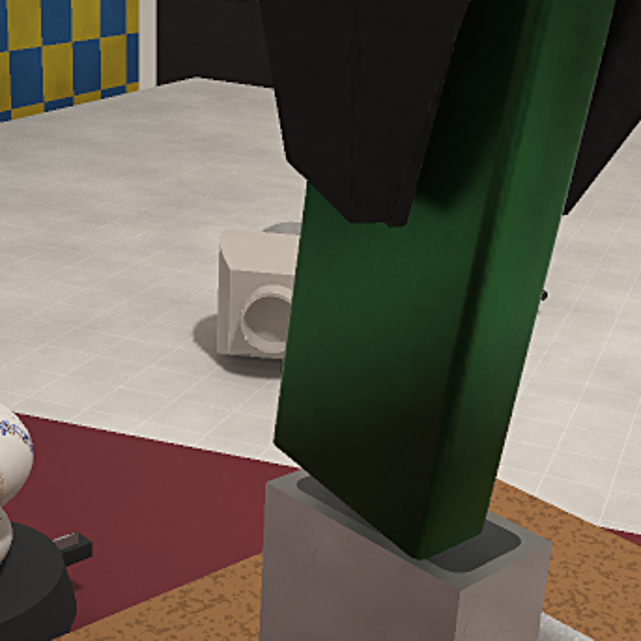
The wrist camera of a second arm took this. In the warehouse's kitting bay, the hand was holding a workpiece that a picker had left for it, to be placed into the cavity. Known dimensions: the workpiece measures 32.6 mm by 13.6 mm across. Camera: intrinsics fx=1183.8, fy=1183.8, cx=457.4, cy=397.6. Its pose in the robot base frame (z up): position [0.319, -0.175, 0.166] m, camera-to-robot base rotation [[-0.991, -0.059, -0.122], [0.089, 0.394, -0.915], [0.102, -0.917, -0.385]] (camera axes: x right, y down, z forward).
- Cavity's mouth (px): [405, 511]
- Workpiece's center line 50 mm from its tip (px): [437, 155]
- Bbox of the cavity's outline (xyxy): [288, 456, 529, 577]
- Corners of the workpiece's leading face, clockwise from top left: [274, 445], [337, 423], [479, 533], [417, 562]
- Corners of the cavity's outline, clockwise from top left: [288, 483], [361, 456], [529, 541], [458, 577]
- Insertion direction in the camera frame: [-0.10, 0.92, 0.39]
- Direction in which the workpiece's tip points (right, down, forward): [-0.19, 0.84, 0.51]
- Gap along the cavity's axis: 5.9 mm
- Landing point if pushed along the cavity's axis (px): [371, 524]

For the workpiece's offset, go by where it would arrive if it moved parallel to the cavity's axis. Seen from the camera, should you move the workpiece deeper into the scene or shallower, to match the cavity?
Deeper

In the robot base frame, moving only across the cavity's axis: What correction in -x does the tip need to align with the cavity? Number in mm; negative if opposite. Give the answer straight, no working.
+5.2

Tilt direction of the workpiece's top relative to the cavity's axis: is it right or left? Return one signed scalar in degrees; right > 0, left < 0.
+5

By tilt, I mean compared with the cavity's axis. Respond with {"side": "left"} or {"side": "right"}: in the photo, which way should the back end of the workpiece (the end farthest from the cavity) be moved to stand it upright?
{"side": "left"}

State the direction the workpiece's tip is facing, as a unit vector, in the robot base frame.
[0.07, -0.15, -0.99]

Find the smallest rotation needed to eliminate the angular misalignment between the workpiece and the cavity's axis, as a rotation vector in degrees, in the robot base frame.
[8, 4, 0]

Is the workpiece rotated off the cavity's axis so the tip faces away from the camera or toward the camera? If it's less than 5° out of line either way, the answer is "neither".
Away

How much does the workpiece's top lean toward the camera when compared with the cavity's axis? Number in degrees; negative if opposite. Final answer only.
+8

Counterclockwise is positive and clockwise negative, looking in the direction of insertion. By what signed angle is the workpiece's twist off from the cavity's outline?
-3°

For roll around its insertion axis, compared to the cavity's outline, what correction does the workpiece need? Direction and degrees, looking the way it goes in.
Counterclockwise 3°

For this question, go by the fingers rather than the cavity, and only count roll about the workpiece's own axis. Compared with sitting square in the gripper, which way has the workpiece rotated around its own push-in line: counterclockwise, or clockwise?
It has rotated counterclockwise, by 10 degrees.

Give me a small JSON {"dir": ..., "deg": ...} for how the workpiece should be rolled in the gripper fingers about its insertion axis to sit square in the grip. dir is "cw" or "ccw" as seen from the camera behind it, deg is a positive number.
{"dir": "cw", "deg": 10}
